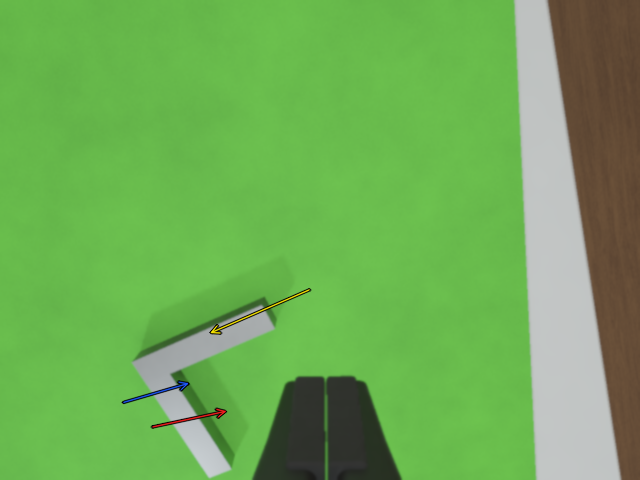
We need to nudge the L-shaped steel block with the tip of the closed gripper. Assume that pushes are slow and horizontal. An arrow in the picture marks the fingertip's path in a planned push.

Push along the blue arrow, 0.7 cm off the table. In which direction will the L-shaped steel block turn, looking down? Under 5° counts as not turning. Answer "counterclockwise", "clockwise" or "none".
none
